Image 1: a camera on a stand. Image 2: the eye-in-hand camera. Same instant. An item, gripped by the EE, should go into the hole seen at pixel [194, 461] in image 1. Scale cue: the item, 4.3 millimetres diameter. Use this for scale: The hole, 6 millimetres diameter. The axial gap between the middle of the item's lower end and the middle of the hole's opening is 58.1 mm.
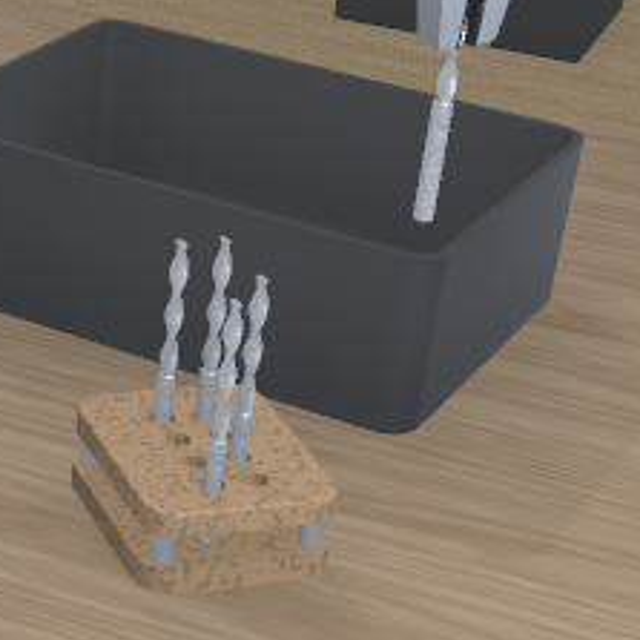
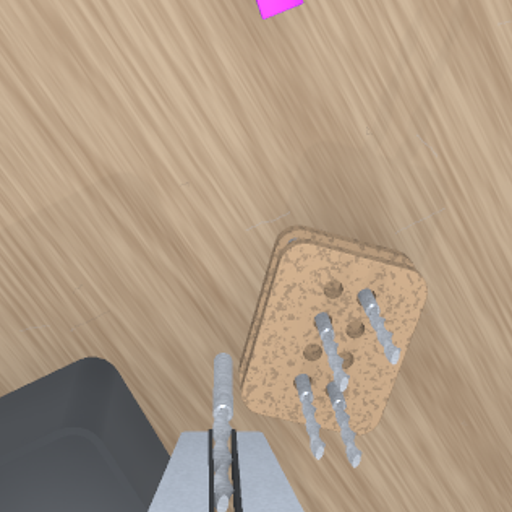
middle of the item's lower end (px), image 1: (422, 219)
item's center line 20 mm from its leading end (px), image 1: (438, 130)
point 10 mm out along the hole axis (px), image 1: (199, 422)
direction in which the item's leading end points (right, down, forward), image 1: [-0.05, 0.87, 0.49]
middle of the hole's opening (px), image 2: (355, 329)
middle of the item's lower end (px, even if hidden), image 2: (223, 360)
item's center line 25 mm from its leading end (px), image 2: (223, 411)
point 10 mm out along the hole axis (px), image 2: (360, 342)
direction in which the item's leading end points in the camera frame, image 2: [-0.04, -0.48, 0.88]
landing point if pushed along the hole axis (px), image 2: (218, 280)
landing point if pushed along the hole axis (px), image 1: (381, 452)

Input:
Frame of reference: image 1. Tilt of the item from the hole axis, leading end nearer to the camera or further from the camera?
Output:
nearer

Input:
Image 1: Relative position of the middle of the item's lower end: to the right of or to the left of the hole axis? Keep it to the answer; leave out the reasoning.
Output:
right

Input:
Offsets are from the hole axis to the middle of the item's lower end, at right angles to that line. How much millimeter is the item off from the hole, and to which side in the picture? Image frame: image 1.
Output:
41.6 mm to the right

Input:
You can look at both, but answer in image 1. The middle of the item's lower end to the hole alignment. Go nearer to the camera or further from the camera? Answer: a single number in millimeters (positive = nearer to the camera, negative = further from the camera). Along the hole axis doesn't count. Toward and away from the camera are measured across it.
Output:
16.7

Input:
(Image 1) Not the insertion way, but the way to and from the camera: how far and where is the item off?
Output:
16.7 mm too far from the camera

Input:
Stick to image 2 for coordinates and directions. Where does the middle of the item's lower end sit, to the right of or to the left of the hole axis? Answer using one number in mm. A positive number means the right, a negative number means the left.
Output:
-36.3

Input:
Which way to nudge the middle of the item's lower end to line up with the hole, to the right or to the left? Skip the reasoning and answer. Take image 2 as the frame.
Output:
right

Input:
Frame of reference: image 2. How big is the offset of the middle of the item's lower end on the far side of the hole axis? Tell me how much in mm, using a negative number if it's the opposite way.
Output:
-26.2

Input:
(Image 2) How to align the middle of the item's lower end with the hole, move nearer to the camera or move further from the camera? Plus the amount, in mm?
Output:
26.2 mm further
